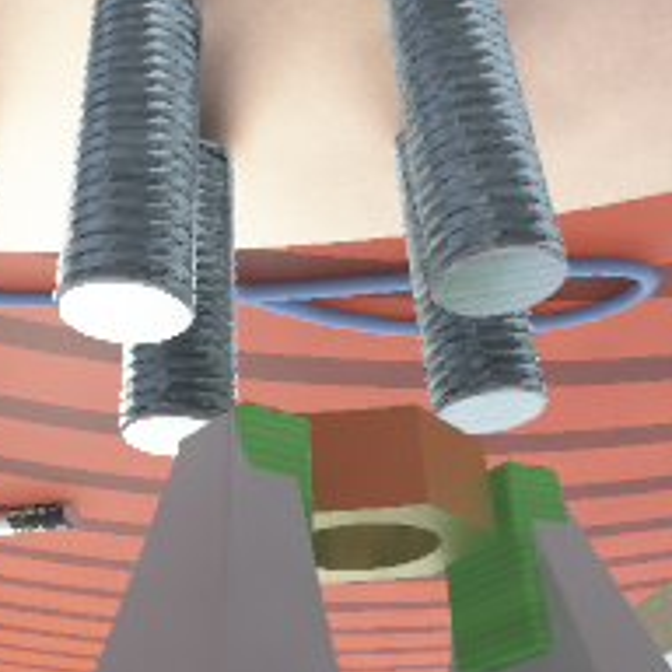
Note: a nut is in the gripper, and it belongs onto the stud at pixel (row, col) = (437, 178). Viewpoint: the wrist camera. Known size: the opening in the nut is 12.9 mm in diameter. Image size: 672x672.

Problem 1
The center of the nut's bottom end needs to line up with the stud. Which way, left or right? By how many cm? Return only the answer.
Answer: Left, 1.63 cm
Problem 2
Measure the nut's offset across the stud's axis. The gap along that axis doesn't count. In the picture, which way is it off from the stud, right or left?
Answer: right
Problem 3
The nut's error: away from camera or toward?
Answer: Toward the camera.
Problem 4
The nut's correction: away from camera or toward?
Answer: Away from the camera.
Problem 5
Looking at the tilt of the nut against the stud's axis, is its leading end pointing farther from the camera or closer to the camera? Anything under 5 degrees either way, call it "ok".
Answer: ok
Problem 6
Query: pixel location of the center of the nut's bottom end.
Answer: (355, 451)
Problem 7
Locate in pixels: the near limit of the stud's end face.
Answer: (175, 416)
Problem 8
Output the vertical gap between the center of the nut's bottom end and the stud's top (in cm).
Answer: 0.76 cm
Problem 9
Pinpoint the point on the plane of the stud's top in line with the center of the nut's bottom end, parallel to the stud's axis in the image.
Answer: (348, 382)
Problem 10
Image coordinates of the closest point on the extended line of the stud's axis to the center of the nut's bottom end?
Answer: (178, 501)
